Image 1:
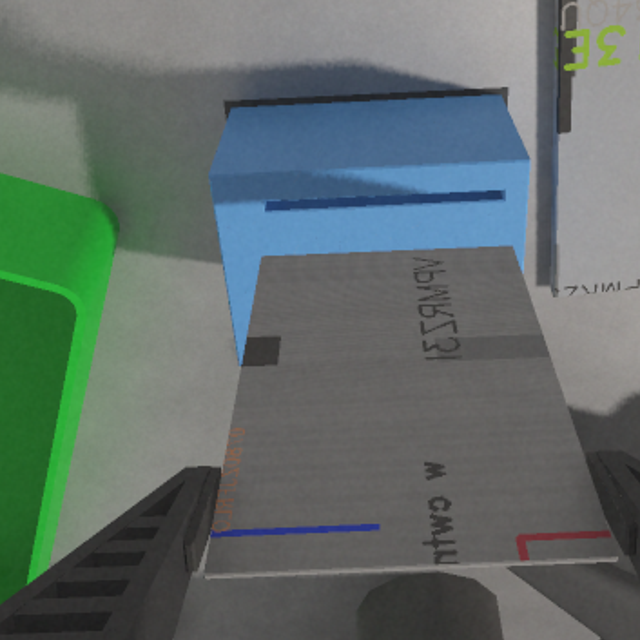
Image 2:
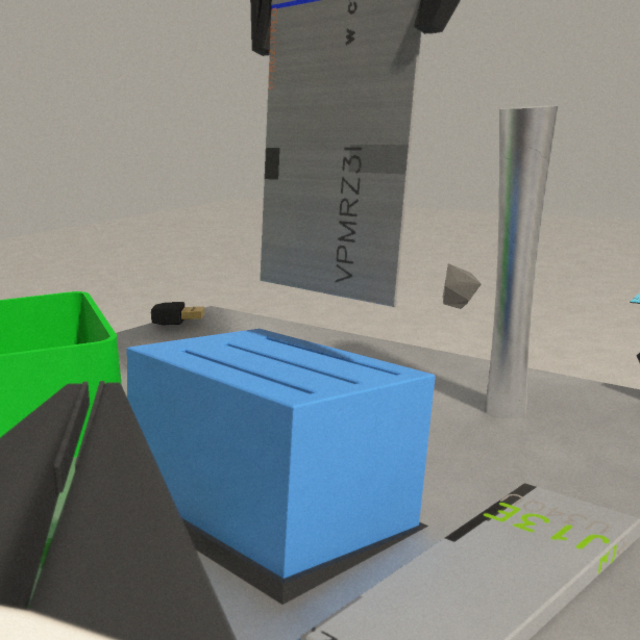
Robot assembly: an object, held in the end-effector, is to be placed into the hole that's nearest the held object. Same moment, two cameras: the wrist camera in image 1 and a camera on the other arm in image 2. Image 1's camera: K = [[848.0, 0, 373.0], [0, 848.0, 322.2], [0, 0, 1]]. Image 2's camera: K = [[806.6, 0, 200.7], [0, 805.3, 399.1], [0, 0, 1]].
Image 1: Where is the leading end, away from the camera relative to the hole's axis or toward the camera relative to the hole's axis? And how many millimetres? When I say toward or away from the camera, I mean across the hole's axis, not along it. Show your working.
Image 1: leading end at (387, 252), hole at (384, 201)
Image 2: leading end at (322, 292), hole at (325, 353)
Let g be the gap along the axis, d the offset away from image 1's camera, and s the offset to the right in image 1
s ≈ -0.2 mm
In image 1 it looks 10.9 mm out along the axis: 0.43 g + 0.9 d = 10.9
In image 2 it looks 17.8 mm out along the axis: 0.97 g - 0.17 d - 0.15 s = 17.8
Solving: g = 18.9 mm, d = 3.1 mm
Answer: away, 3.1 mm
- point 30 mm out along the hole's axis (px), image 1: (388, 265)
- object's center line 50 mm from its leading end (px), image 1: (398, 396)
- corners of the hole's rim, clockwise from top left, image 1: (263, 202), (504, 190), (503, 200), (264, 211)
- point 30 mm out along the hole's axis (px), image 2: (332, 253)
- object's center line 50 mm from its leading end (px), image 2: (333, 110)
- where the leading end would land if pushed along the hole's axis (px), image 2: (318, 355)
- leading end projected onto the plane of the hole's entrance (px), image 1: (384, 213)
